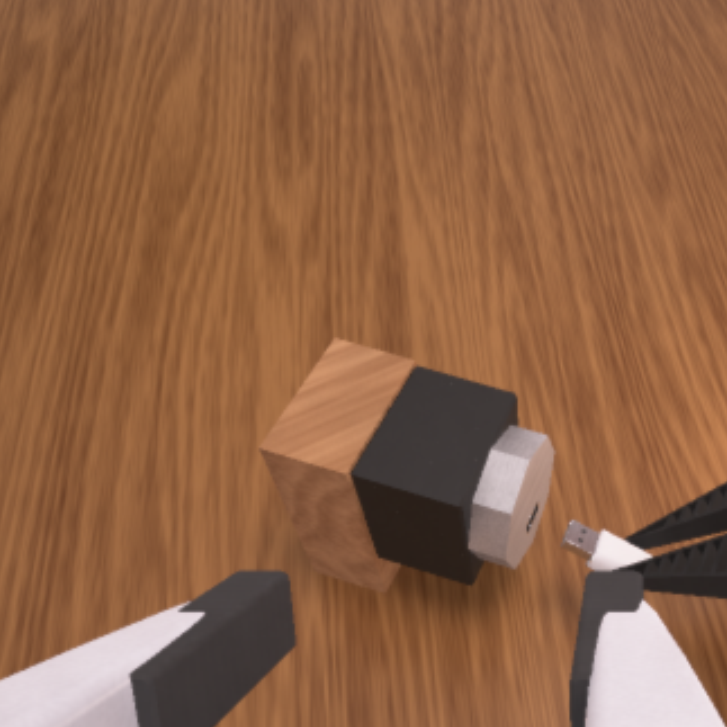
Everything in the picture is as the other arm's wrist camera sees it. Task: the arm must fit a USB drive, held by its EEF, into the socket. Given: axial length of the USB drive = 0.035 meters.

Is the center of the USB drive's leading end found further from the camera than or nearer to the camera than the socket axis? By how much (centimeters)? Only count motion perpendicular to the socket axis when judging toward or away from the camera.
Unclear from this view: somewhere between 1.50 cm nearer and 0.30 cm further. I'd look again from closer, or from another side.
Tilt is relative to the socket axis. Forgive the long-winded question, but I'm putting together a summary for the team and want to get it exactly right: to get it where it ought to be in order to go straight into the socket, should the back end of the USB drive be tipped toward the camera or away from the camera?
Toward
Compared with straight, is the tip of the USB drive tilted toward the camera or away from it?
The tip is tilted 17.1° toward the camera.
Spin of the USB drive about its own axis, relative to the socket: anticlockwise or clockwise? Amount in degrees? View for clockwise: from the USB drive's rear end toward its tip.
Unclear from this view: probably between 24.0 degrees clockwise and 9.0 degrees anticlockwise. I'd look again from closer, or from another side.
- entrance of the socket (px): (532, 517)
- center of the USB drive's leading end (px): (566, 532)
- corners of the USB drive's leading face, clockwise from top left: (572, 518), (564, 539), (559, 546), (567, 526)
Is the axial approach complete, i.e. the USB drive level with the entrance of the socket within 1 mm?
no
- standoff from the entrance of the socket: 1.56 cm
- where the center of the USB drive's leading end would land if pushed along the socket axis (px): (526, 520)
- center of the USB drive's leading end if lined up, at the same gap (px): (571, 528)
